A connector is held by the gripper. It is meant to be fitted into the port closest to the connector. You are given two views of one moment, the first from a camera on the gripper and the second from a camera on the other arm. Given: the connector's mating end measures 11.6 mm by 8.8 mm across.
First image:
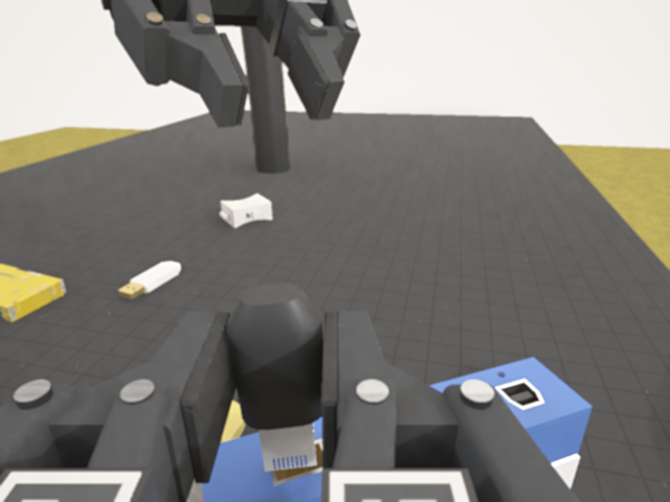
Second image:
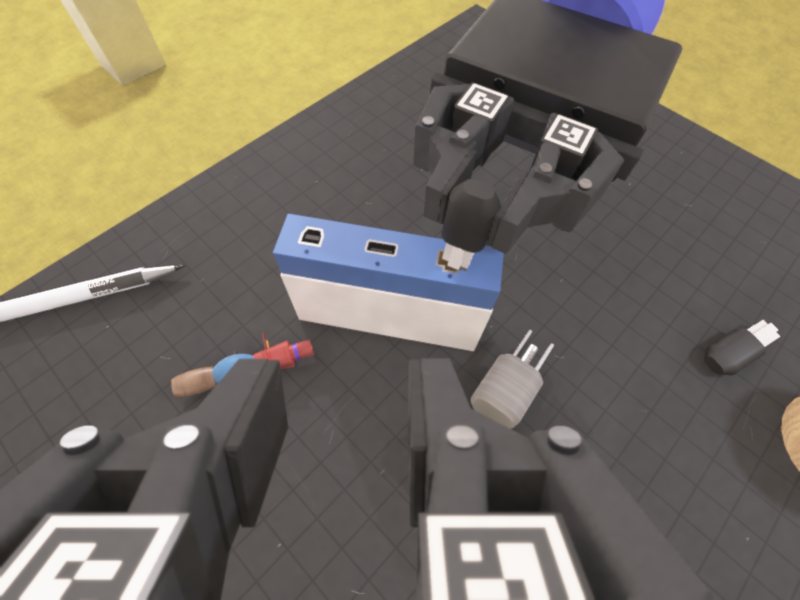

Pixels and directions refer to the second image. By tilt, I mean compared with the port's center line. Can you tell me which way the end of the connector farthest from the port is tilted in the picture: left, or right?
Right

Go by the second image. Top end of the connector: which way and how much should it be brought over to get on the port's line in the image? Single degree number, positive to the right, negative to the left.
-2°

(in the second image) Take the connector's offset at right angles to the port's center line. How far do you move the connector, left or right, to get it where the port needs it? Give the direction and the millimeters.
1.9 mm left

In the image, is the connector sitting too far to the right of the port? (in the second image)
Yes

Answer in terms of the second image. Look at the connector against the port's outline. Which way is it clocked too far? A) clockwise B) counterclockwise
A
